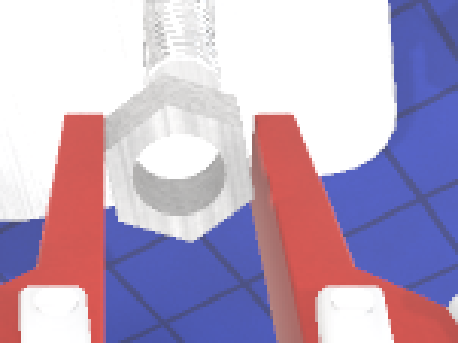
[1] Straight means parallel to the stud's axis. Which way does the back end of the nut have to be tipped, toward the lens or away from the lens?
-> Away from the lens
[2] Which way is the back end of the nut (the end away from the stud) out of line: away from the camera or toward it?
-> Toward it
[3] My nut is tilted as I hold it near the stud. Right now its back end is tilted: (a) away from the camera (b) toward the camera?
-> b
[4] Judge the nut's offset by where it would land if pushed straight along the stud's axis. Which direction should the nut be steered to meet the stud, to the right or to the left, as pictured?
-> It should be steered to the right.
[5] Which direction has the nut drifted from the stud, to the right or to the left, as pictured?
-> It has drifted to the left.
